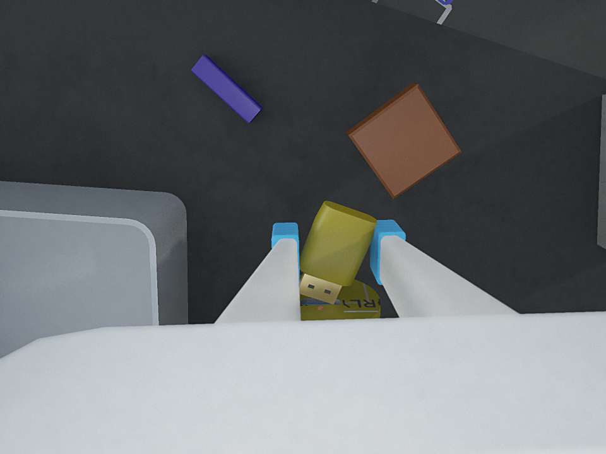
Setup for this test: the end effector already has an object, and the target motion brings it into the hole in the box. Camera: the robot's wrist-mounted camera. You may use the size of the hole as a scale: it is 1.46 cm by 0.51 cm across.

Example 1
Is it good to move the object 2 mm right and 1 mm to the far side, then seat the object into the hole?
Not yet. Swing the object's back end 21° left and 2° to the far side, pivoting on its leading end. Twist it 3° clockwise, as seen from its back end. Then make that move, and push it straight in.

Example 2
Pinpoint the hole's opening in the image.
(320, 301)

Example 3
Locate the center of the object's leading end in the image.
(314, 296)

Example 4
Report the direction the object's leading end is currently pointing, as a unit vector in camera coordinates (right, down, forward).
[-0.34, 0.88, 0.33]

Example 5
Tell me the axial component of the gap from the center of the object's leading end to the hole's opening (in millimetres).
3

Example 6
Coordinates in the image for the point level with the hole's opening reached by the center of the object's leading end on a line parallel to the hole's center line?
(314, 302)
